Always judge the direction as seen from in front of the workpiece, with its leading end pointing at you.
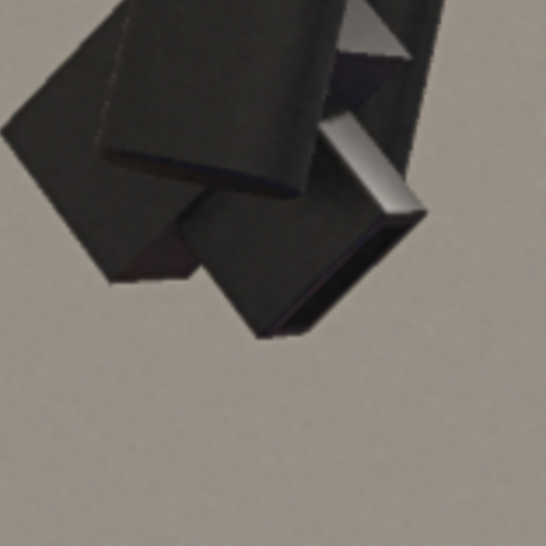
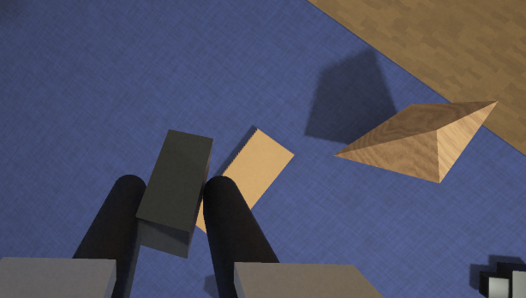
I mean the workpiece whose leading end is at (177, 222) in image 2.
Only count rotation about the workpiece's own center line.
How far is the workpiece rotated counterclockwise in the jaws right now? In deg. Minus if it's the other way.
+15
